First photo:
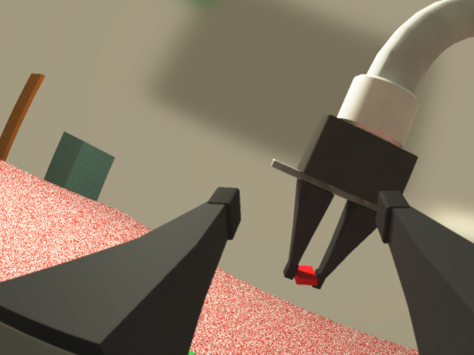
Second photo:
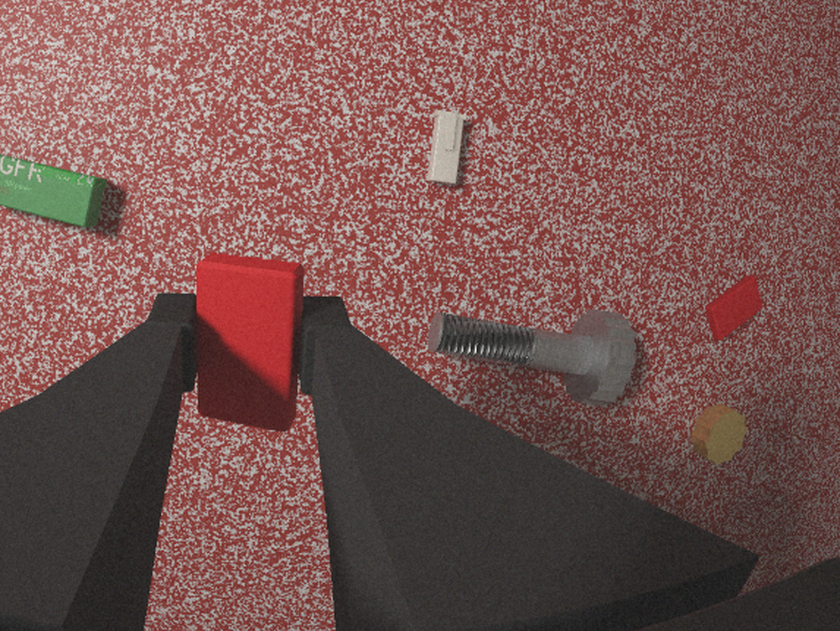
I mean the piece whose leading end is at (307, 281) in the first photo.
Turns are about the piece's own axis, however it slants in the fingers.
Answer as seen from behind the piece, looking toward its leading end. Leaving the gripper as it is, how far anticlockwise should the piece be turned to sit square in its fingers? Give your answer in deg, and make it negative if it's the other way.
18

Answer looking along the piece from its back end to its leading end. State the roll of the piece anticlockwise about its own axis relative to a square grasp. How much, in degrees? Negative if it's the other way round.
-18

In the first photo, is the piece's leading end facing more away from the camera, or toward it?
Toward
